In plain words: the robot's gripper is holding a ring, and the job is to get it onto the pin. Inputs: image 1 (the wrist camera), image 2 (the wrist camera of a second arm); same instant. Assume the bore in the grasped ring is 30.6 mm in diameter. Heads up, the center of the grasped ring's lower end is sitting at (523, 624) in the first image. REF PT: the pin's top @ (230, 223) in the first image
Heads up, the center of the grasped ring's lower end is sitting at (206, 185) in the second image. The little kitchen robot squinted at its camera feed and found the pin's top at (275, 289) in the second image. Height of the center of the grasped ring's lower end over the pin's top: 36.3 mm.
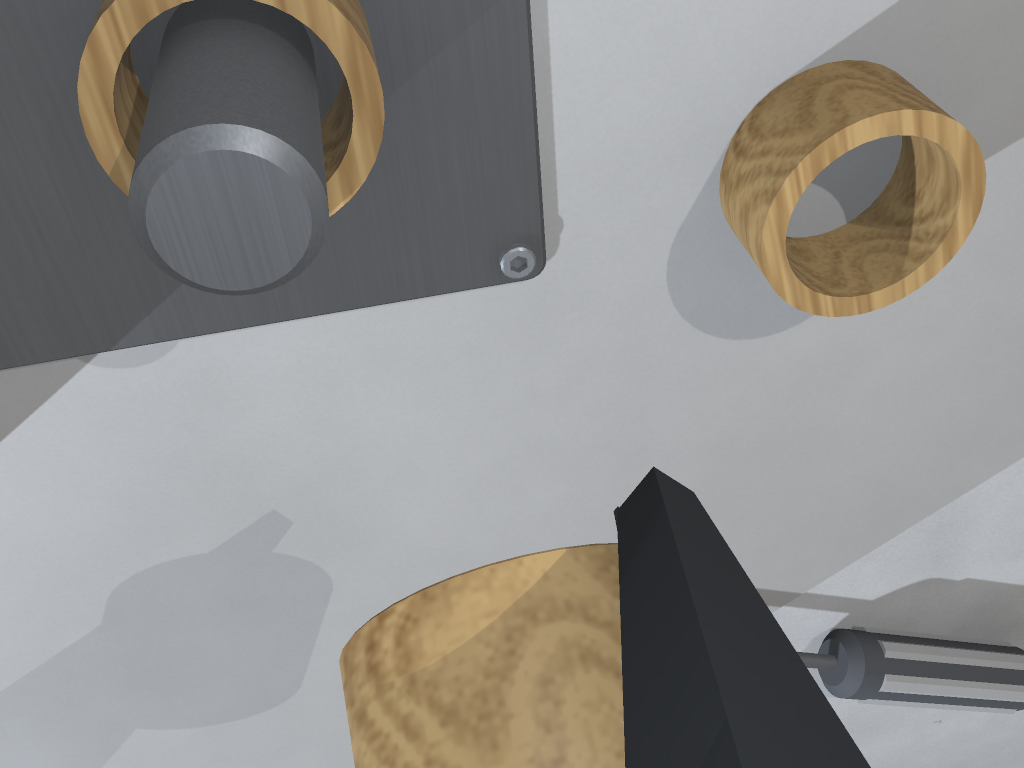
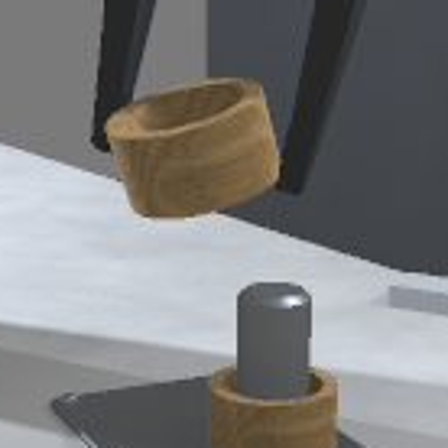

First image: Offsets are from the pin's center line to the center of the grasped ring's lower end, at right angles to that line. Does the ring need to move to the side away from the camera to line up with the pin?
No
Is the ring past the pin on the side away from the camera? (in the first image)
Yes
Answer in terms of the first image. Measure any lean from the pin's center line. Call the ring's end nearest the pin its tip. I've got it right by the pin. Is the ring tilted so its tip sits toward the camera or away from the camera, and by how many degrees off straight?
Tip toward the camera, 18°
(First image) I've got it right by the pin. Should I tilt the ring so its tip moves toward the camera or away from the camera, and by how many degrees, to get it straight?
Tip away from the camera, 18°
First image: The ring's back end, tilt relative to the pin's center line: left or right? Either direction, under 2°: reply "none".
Right
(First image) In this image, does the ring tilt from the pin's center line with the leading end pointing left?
Yes
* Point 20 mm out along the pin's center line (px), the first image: (224, 328)
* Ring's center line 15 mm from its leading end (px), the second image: (190, 128)
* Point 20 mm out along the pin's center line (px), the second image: (276, 221)
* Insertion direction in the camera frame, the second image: [-0.05, 0.93, 0.36]
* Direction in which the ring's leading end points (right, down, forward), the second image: [0.20, 0.82, 0.53]
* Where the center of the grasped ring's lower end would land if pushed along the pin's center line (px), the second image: (206, 324)
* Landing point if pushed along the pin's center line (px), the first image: (470, 406)
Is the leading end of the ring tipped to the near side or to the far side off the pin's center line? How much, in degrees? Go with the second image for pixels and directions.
10° to the far side
